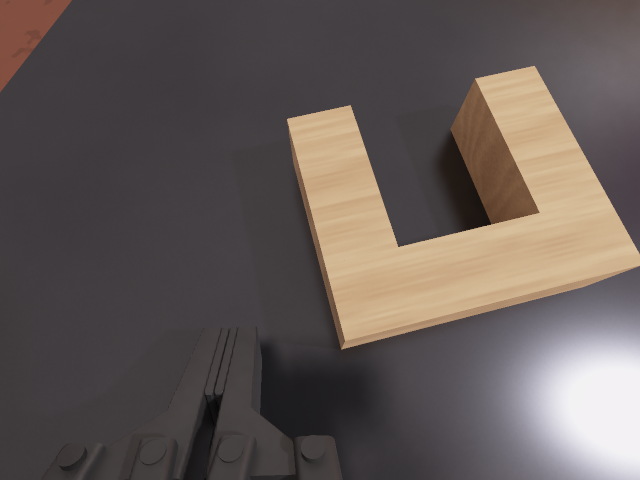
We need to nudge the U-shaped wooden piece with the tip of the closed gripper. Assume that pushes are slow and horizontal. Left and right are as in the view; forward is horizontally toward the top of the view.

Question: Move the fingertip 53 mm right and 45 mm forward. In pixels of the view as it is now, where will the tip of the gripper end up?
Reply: [414, 194]

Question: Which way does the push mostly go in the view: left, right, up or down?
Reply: right

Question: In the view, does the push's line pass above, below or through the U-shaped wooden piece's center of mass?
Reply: Above it

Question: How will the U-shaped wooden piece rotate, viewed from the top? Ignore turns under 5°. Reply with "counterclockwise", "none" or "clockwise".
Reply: clockwise

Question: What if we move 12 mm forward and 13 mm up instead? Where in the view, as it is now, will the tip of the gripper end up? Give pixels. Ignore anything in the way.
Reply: [226, 289]
